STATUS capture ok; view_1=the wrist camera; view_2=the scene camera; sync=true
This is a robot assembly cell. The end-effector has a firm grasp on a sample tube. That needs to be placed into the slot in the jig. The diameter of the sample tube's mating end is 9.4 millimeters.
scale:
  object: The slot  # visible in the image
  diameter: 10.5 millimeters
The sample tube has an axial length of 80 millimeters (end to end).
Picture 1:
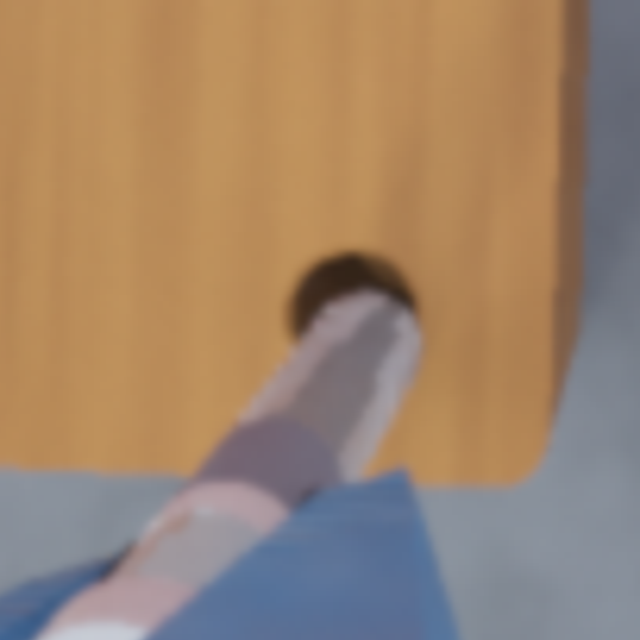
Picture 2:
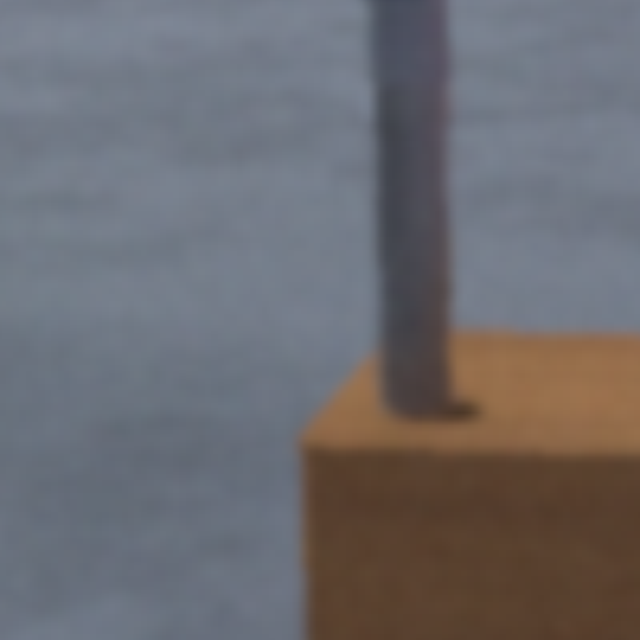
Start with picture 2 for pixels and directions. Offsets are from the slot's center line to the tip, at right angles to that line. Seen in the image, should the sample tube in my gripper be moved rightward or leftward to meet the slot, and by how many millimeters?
Rightward, 3 mm
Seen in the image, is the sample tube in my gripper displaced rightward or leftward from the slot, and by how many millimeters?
Leftward, 3 mm
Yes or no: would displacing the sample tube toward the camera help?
No
